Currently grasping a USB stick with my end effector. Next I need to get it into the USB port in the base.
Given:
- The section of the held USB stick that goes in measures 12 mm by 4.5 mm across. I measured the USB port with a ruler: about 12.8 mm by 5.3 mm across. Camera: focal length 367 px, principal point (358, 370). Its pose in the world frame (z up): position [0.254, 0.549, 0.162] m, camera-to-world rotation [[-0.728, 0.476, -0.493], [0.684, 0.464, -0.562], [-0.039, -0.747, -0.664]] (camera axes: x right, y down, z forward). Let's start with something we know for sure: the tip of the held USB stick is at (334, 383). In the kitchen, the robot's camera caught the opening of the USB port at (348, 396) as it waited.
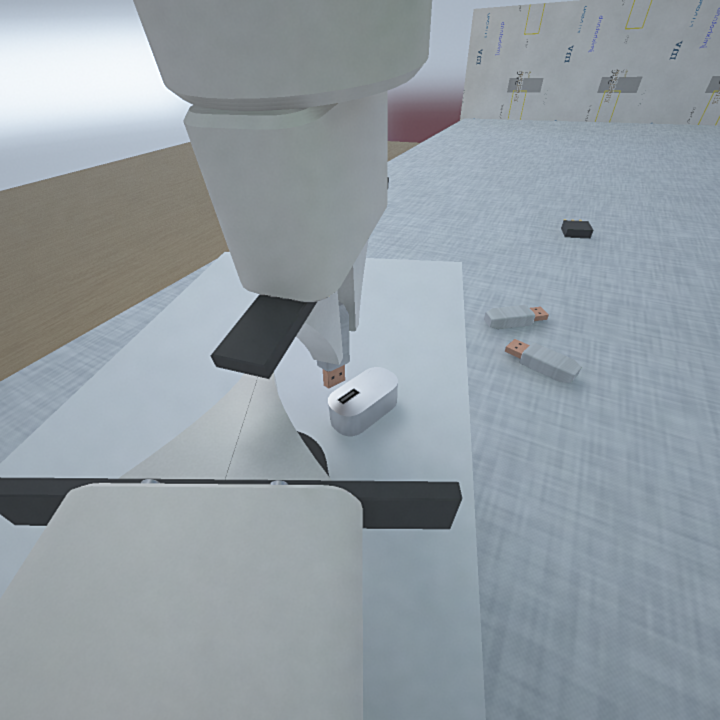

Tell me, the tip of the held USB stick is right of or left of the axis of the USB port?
left
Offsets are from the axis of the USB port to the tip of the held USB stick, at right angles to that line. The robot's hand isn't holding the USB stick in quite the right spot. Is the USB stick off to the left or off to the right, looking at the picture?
It's off to the left.
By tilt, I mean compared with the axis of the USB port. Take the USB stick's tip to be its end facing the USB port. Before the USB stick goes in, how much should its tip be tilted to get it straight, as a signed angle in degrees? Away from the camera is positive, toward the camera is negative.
+10°
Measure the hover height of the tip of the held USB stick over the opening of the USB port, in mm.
9
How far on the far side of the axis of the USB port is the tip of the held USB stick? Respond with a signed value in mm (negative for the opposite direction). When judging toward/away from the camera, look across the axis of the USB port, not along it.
+2
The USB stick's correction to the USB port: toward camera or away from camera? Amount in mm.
Toward camera, 2 mm.
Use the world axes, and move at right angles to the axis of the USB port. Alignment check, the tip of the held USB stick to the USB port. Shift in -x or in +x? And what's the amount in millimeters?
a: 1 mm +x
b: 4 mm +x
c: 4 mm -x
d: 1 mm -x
c
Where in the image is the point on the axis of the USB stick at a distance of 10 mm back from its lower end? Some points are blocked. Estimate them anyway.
(333, 367)
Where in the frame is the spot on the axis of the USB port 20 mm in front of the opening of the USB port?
(346, 369)
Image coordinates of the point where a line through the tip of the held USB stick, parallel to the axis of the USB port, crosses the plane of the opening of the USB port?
(335, 395)
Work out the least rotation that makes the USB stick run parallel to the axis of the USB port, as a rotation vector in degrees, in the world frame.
[-7, 9, 0]
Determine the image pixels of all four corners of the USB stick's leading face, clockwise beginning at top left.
(323, 385), (340, 377), (345, 380), (328, 389)
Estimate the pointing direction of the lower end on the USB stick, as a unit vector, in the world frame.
[0.15, 0.11, -0.98]
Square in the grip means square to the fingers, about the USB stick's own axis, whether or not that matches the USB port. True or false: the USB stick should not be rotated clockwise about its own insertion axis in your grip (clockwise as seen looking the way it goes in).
True
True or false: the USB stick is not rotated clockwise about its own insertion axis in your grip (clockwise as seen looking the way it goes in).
False
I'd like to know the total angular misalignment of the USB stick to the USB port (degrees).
11
